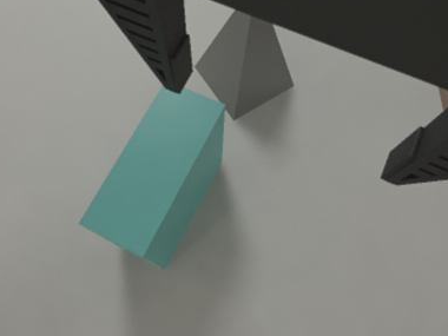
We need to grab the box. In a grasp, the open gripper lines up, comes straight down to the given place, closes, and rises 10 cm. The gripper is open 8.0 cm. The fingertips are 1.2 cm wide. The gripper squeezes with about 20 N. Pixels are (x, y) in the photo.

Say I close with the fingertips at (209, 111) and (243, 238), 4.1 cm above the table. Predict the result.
A finger catches its edge, and pushes it aside.
